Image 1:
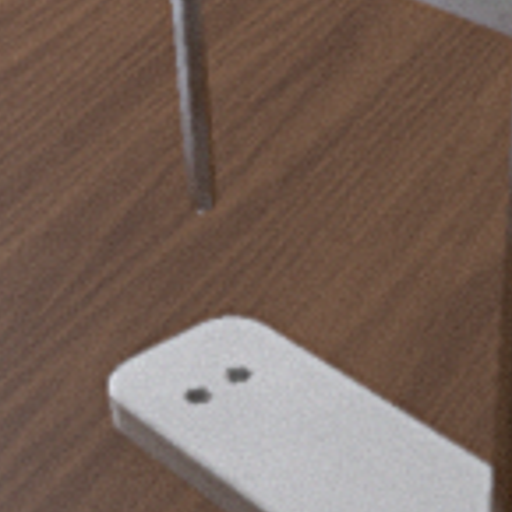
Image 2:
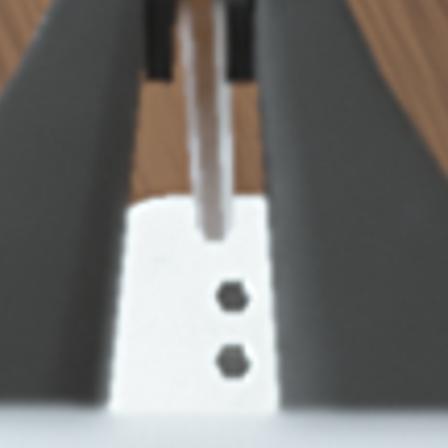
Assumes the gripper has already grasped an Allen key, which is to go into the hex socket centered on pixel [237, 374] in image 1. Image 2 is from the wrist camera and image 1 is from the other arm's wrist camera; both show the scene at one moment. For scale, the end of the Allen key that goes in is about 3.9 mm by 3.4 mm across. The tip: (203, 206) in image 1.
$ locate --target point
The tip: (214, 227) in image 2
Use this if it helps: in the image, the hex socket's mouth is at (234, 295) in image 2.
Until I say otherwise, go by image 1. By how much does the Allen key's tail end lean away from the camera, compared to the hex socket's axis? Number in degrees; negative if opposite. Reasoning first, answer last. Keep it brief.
Tip at (203, 206)
20 mm back along its center line: (192, 68)
If it were straight, that would be at (192, 71)
The difference has a component of 2.7 px away from the camera
At about 3.31 px/mm, that's 2.7 / 3.31 = 0.8 mm
Its tail end leans asin(0.8 / 20) = 2° that way, so its tip points towards the camera
Answer: +2
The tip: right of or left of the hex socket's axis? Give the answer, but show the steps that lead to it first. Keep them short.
Tip at (203, 206), hex socket at (237, 374)
Gap along the axis ≈ 28.5 mm
Pushed straight in, it lands at (216, 372)
Its miss has a component of 21.0 px left
Scale that way ≈ 6.73 px/mm
Offset = 21.0 / 6.73 = 3.1 mm
Answer: Left
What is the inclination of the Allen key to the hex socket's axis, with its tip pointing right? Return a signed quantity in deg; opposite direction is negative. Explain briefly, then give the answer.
Tip at (203, 206)
20 mm back along its center line: (192, 68)
If it were straight, that would be at (192, 71)
The difference has a component of 0.5 px right
At about 7.74 px/mm, that's 0.5 / 7.74 = 0.1 mm
Its tail end leans asin(0.1 / 20) = 0° that way
Answer: 0
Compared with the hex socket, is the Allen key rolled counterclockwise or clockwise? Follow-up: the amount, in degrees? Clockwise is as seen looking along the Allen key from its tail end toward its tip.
Can't tell exactly from this view: probably between 17° clockwise and 12° counterclockwise. A closer look or another angle would help.
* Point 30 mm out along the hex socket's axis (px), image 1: (225, 198)
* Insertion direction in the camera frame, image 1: [0.03, 0.79, 0.62]
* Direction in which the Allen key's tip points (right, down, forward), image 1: [0.03, 0.81, 0.58]
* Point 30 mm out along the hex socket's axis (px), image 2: (240, 203)
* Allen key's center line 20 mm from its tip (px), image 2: (210, 149)
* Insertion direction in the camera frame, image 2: [-0.01, 0.51, 0.86]
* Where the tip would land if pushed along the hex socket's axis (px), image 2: (211, 313)
